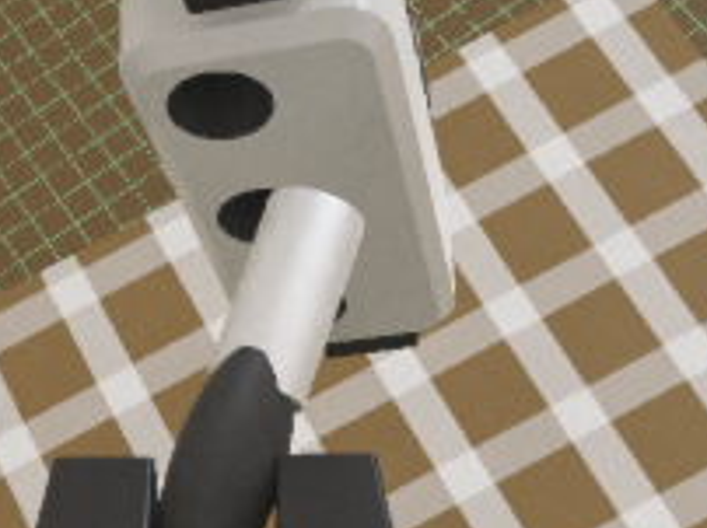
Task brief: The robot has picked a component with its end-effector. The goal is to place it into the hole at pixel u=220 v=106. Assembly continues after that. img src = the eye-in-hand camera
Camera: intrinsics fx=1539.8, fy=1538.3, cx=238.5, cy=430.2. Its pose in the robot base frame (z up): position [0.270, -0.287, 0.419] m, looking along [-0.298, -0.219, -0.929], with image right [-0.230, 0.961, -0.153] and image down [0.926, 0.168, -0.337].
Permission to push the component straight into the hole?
Not yet. Tilt the component's tail end 20° to the right and 14° nearer to the camera, pivoting on its tip. Move the component 9.5 mm to the left and 0.8 mm further from the camera. Then slide it straight in.
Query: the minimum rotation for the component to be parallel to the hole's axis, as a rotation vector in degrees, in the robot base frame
[0, -11, 21]
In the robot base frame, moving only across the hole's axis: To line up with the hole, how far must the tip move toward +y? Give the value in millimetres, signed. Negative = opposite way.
-9.3
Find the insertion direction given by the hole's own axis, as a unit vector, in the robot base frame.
[-0.96, -0.26, -0.11]
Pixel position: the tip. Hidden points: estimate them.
(318, 209)
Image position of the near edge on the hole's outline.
(217, 70)
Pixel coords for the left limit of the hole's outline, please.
(166, 108)
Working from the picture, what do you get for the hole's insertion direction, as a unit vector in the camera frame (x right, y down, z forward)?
[-0.01, -0.89, 0.45]
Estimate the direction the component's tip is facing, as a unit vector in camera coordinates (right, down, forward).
[0.32, -0.92, 0.20]
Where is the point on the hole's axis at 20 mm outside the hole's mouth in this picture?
(221, 272)
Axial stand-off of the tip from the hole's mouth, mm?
13.5 mm
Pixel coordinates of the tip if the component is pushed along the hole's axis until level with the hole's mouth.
(314, 98)
